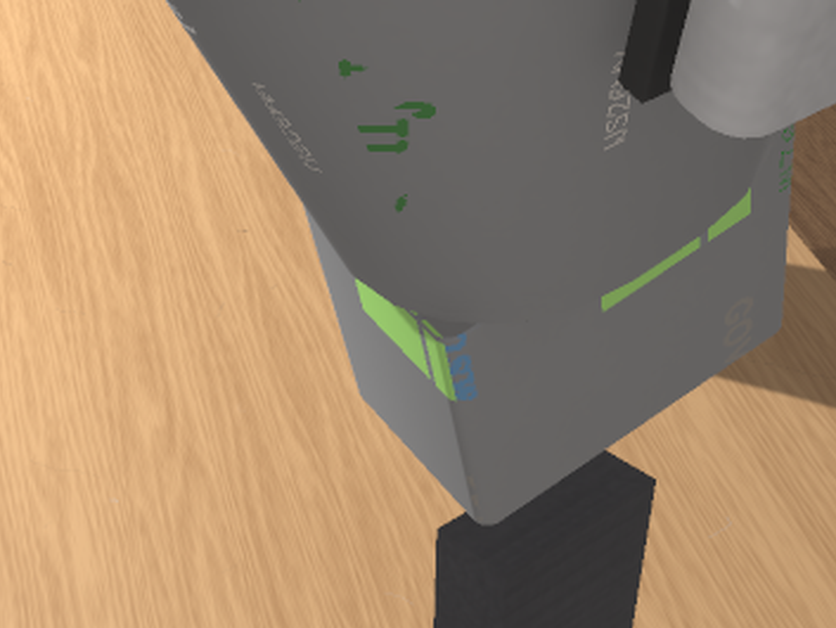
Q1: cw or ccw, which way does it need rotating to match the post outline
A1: ccw

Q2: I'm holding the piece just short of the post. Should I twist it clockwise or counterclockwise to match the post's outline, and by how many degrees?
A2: Counterclockwise, 11 degrees.

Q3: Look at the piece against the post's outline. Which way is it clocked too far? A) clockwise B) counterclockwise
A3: A

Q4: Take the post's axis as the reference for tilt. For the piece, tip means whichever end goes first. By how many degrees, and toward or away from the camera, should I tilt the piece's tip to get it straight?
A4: 18 degrees, toward the camera.

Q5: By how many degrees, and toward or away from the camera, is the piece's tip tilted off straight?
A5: 18 degrees, away from the camera.

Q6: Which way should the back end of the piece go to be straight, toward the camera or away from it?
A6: Away from the camera, by 18°.

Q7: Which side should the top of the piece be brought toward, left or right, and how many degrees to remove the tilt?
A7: Right, 8°

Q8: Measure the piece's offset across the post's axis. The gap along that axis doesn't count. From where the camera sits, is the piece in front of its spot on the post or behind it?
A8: behind
